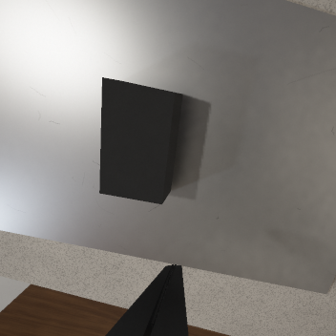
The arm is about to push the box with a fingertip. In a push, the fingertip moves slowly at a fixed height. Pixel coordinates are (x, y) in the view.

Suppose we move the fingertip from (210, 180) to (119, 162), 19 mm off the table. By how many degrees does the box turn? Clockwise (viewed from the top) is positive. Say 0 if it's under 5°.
44
